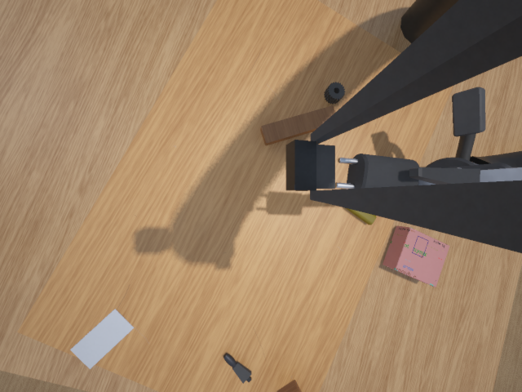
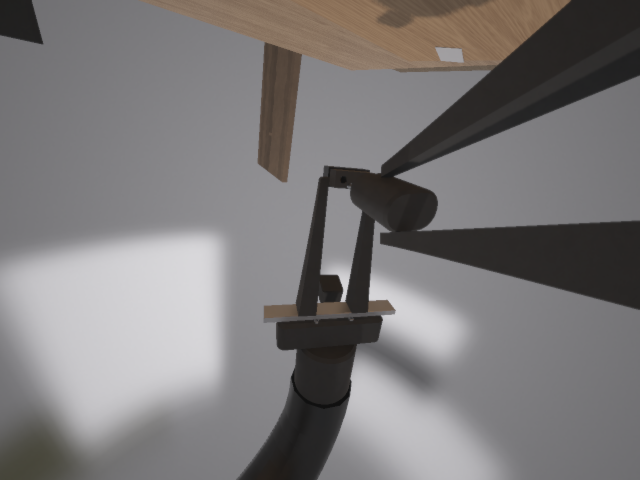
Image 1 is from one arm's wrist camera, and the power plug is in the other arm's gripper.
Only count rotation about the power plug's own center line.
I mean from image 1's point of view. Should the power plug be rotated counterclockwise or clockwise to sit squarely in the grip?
Counterclockwise
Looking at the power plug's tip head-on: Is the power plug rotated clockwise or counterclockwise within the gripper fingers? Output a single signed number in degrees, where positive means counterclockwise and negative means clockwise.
-8
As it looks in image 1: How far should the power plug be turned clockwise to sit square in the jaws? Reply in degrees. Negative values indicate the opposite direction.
-8
